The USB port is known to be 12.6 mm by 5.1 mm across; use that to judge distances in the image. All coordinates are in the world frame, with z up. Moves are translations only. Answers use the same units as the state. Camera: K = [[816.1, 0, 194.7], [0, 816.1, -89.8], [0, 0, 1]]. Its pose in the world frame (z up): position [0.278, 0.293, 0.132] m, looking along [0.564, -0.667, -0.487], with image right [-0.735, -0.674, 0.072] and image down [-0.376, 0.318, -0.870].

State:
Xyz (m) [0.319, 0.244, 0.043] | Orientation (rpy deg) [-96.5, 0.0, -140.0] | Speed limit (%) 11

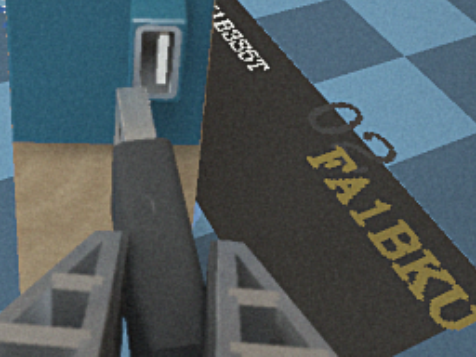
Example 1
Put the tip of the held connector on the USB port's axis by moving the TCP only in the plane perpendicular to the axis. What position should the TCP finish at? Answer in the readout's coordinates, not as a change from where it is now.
[0.316, 0.241, 0.049]
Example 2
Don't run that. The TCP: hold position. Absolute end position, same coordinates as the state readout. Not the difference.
[0.319, 0.244, 0.043]
